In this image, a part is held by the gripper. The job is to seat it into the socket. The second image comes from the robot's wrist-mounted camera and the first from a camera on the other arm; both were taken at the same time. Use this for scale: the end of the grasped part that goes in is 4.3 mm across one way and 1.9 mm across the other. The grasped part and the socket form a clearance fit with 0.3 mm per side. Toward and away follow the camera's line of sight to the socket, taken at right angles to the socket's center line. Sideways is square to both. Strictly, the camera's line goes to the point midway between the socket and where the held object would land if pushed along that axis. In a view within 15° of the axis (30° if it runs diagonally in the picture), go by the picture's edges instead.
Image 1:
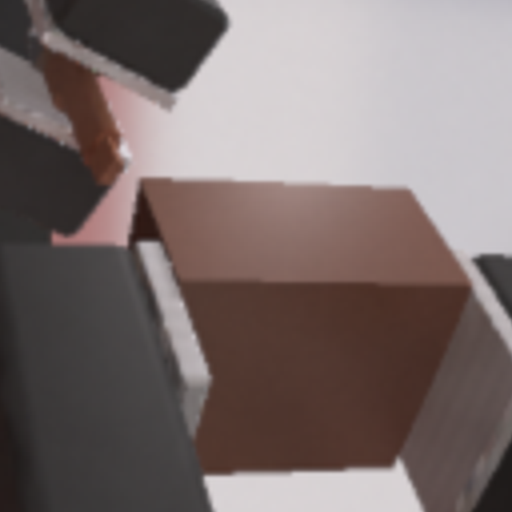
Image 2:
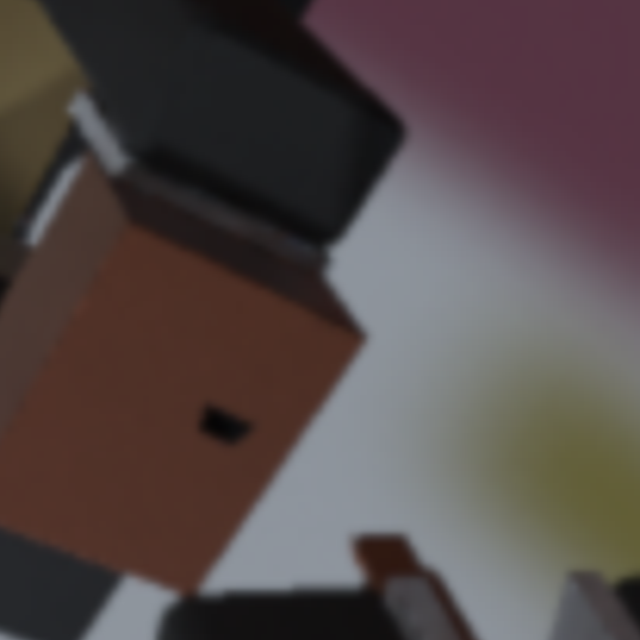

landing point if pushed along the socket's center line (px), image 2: x=269, y=359
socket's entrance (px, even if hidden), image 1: x=226, y=315
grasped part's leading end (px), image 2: x=374, y=544
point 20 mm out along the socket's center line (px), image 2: x=288, y=559
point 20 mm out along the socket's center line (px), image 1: x=182, y=208
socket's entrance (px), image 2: x=223, y=426
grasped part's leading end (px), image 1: x=112, y=173

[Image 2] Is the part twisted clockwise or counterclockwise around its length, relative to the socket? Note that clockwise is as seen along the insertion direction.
counterclockwise
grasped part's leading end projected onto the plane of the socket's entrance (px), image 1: x=163, y=316

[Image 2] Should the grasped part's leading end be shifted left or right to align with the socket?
left

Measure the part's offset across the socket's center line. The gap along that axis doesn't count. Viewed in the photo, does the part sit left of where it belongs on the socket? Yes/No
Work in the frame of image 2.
No
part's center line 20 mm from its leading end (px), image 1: x=81, y=96

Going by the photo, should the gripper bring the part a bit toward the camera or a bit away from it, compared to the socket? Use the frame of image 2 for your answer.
A bit away from the camera, 4 mm.

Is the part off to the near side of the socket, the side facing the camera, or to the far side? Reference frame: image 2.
near

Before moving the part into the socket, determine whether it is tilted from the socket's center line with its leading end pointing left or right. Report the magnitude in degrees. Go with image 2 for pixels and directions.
Unclear from this view: probably between 6° left and 22° right. I'd look again from closer, or from another side.

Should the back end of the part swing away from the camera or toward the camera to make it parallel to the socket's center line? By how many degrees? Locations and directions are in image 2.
Hard to tell from this view: somewhere between 12° toward and 21° away. I'd look again from closer, or from another side.
